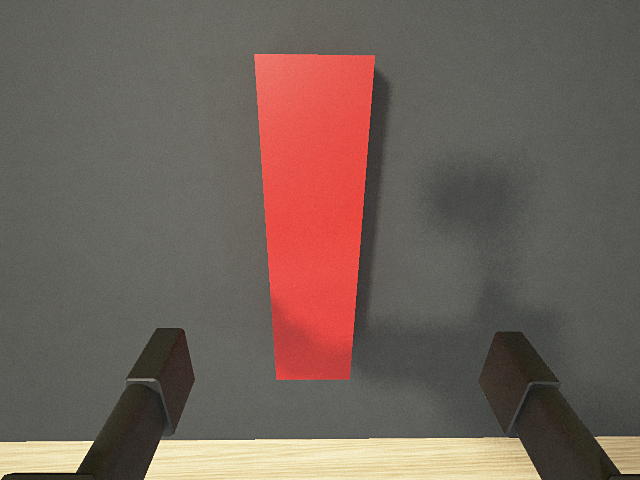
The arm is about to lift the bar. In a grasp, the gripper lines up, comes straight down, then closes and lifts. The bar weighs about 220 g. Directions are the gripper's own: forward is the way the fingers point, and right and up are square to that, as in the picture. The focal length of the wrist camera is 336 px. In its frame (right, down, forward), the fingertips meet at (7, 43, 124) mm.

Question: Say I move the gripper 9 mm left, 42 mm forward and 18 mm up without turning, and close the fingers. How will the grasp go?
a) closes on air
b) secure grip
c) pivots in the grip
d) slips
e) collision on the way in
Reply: a

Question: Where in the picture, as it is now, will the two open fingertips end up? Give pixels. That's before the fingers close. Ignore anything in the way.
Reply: (195, 255) and (434, 258)

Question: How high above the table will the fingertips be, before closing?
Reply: 42 mm
